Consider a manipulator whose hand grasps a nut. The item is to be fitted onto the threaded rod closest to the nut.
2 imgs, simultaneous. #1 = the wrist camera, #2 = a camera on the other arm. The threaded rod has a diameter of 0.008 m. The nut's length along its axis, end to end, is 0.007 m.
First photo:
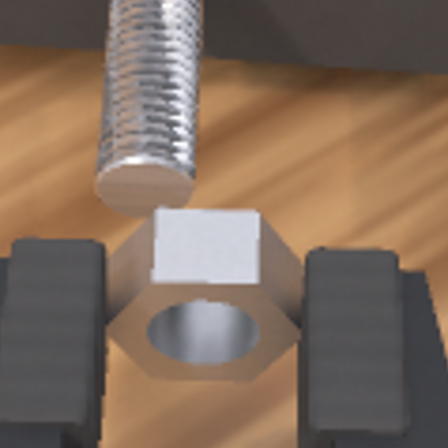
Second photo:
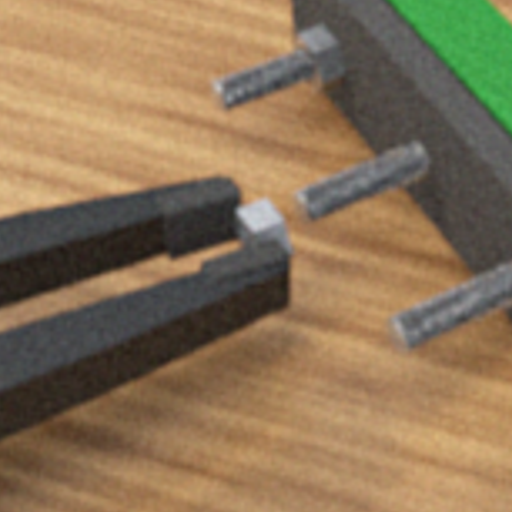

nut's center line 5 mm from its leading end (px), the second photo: [256, 240]
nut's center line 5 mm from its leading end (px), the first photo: [204, 313]
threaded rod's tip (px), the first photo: [144, 190]
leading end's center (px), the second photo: [278, 231]
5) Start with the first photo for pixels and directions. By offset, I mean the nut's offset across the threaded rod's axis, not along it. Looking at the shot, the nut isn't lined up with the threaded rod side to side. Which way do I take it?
Left
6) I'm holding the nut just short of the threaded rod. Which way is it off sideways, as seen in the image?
Right.
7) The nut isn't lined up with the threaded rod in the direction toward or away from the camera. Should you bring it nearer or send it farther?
Farther
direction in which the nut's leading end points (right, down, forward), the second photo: [0.85, -0.37, 0.38]
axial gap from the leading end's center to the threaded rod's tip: 7 mm
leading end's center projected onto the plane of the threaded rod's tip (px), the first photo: [209, 183]
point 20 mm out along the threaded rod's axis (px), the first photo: [130, 409]
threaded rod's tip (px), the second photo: [300, 208]
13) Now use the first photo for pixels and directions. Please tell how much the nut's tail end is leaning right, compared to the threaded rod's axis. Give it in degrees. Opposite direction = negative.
0
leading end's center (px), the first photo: [206, 258]
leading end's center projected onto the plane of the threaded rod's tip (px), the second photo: [310, 218]
